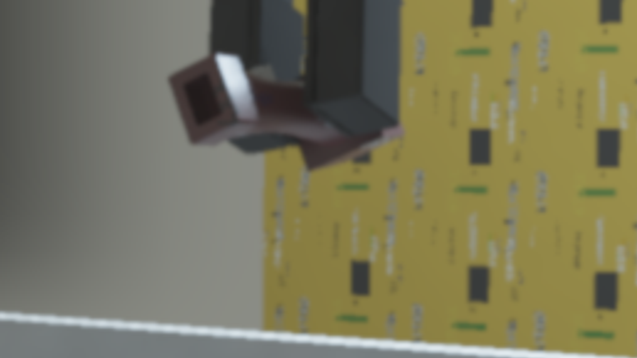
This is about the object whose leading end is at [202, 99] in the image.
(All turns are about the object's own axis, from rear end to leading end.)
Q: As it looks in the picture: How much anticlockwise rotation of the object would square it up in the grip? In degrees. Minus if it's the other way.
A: -14

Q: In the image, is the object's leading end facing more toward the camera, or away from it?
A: toward
